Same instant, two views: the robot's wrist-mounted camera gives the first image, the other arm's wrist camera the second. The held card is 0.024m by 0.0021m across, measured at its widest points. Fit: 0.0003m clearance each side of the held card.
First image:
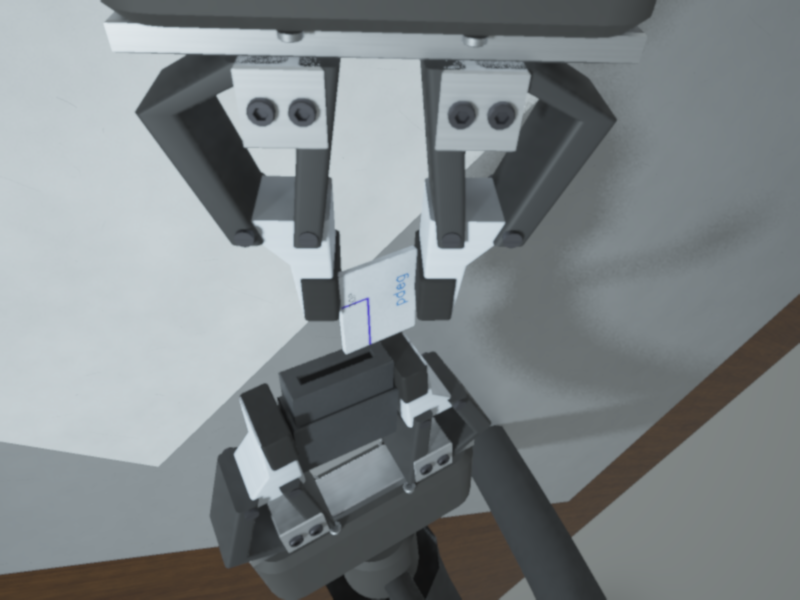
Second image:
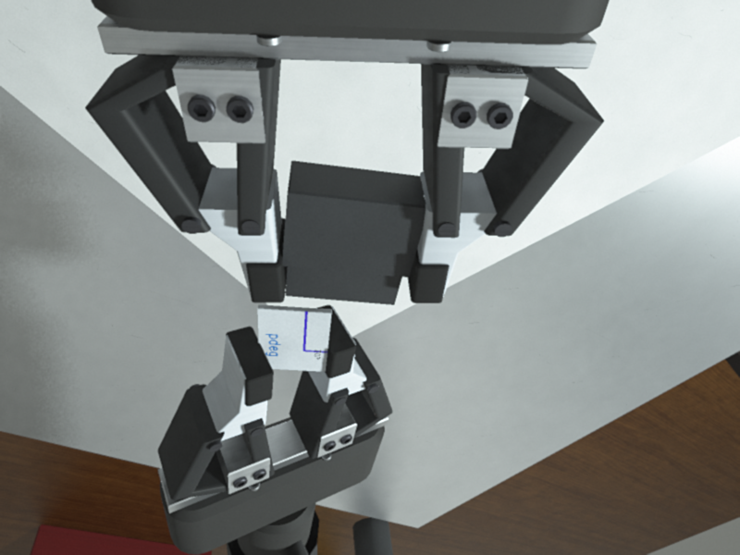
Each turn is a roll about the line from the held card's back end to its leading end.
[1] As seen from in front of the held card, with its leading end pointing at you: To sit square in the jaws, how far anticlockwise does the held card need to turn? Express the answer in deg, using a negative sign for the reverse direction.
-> 27
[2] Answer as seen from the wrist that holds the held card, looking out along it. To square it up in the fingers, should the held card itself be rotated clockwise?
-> yes
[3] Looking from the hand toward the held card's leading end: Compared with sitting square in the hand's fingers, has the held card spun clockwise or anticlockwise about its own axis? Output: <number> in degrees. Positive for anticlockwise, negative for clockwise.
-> 27
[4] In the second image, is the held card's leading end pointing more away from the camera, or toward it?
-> toward
